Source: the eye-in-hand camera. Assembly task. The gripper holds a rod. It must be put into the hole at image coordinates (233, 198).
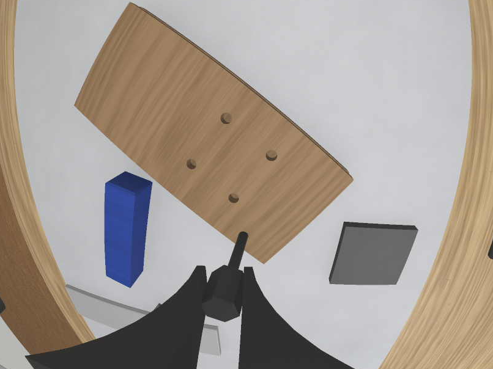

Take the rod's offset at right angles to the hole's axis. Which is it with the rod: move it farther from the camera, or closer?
Move it closer to the camera, 15.5 mm.

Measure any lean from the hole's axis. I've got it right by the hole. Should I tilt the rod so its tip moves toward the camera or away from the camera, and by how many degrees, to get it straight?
Tip away from the camera, 4°

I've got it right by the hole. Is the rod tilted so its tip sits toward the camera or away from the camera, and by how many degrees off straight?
Tip toward the camera, 4°

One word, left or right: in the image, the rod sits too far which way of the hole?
right

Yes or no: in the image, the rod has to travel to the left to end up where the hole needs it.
Yes

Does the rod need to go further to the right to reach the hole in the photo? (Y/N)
N
